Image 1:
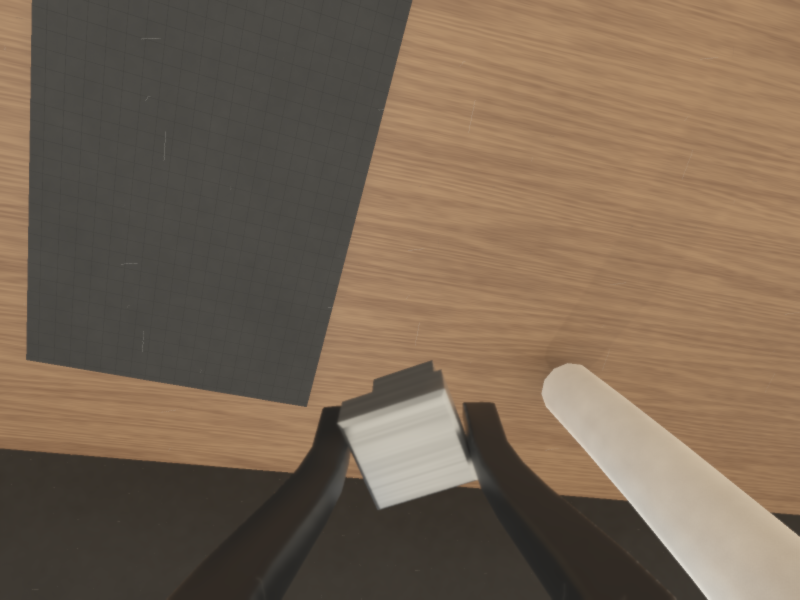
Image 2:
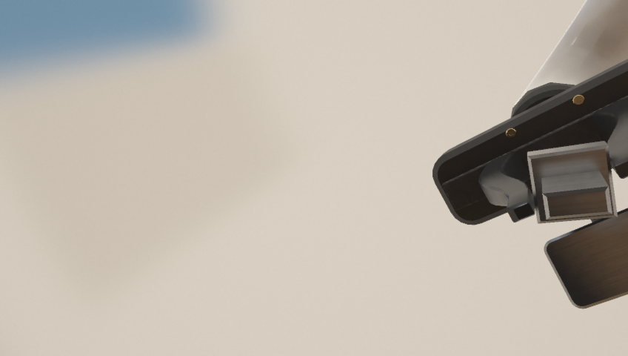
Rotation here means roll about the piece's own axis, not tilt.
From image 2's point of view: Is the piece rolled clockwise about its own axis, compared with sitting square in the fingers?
yes

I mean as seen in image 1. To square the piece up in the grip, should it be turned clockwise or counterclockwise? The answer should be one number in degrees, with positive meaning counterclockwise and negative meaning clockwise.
-18.3
